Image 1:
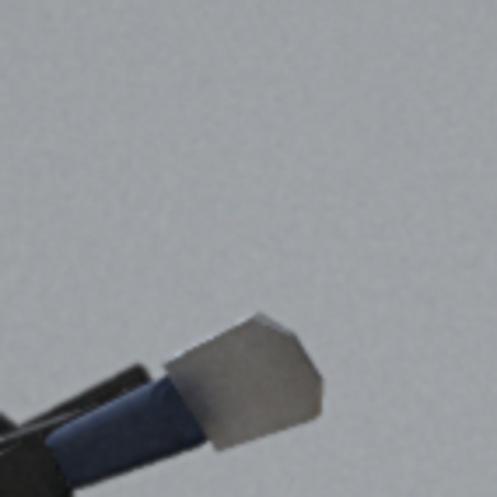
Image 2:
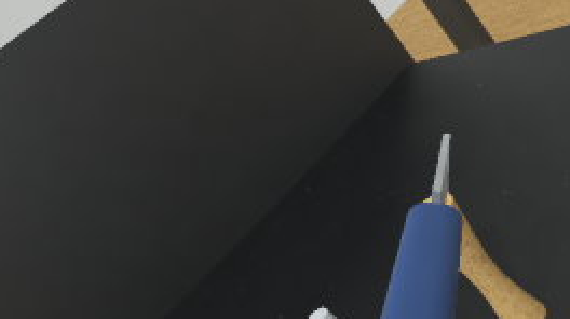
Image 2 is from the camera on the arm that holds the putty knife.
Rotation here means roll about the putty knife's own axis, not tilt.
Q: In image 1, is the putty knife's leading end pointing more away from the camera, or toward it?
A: toward
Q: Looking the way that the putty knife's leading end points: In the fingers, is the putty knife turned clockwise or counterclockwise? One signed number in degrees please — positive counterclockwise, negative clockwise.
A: -4
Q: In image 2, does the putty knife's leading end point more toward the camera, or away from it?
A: away
